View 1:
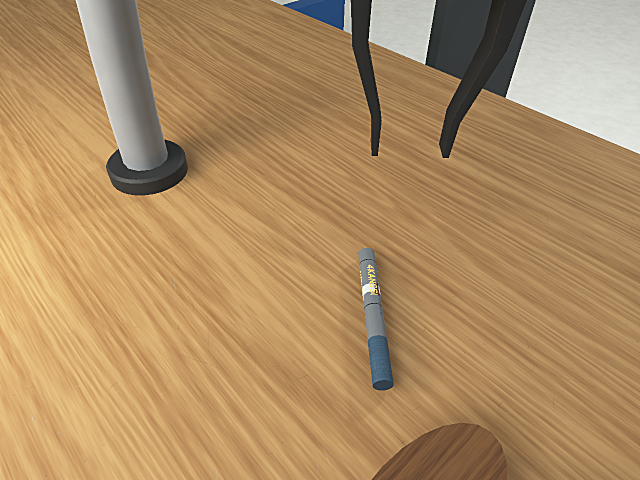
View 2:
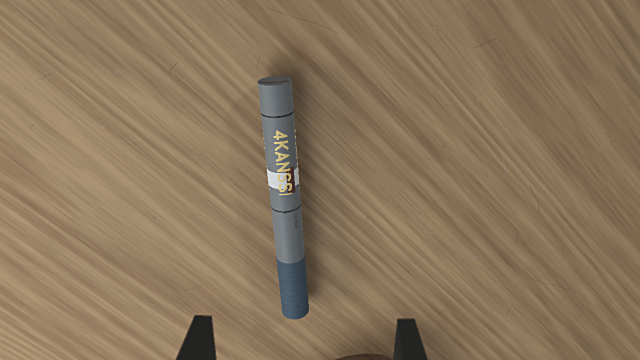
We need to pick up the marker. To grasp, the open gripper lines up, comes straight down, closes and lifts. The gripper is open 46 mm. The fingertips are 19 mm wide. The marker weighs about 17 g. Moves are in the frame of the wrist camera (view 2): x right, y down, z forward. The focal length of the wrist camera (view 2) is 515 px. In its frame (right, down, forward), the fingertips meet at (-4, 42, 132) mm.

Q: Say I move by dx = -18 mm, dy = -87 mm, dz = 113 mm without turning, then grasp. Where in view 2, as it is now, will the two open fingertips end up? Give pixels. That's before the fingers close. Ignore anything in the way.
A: (224, 84) and (321, 85)

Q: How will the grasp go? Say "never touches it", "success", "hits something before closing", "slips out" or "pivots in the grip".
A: success

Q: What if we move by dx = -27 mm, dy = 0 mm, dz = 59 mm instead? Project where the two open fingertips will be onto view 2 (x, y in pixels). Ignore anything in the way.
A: (174, 292) and (298, 294)

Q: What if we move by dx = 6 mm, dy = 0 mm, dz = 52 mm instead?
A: (262, 297) and (391, 299)

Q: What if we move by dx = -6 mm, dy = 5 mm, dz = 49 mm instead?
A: (226, 312) and (356, 314)

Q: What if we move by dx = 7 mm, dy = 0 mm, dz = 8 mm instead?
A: (247, 334) and (416, 336)

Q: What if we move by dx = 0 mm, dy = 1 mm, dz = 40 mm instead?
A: (239, 307) and (377, 310)

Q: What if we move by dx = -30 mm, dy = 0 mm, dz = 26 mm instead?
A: (133, 315) and (283, 318)
